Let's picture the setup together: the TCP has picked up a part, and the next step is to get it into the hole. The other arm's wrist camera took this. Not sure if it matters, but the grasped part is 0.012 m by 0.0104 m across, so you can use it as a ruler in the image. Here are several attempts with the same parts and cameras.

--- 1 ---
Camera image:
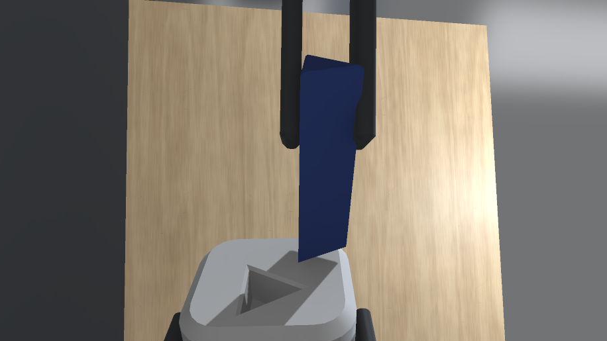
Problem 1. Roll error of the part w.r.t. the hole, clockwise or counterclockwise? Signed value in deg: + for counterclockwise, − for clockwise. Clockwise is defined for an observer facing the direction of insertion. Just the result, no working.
-4.1
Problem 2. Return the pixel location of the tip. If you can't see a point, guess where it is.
[315, 246]

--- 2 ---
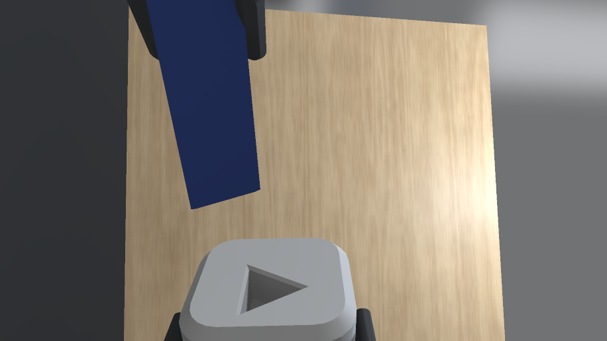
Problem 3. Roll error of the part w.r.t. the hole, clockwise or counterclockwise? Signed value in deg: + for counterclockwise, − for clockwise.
-1.9
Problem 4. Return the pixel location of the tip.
[220, 191]
